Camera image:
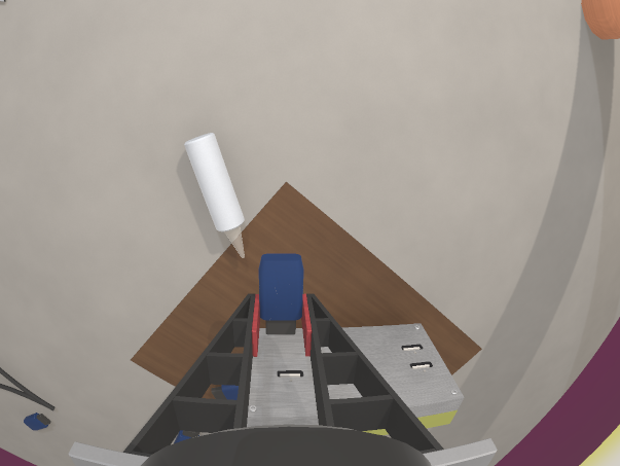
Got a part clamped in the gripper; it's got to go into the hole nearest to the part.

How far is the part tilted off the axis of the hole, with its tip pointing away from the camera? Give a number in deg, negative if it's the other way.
-4

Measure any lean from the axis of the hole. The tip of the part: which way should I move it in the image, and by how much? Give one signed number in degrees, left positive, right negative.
3°

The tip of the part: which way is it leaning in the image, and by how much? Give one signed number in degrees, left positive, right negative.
-3°

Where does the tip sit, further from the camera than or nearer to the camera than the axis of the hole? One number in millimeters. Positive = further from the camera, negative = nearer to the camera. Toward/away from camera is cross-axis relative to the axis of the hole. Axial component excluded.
-8.8

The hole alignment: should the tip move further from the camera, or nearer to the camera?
Further

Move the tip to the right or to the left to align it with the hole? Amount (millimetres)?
7.6 mm right

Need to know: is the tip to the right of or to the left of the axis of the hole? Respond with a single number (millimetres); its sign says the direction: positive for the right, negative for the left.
-7.6

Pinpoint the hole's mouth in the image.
(290, 373)

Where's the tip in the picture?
(280, 332)

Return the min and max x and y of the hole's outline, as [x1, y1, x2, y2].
[276, 370, 304, 377]

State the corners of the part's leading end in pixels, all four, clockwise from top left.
(266, 329), (295, 329), (295, 335), (265, 335)

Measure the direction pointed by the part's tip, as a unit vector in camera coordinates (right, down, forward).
[0.00, 0.96, 0.26]

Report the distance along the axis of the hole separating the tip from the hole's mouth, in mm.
41.1

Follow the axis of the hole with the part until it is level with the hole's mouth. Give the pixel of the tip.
(277, 382)
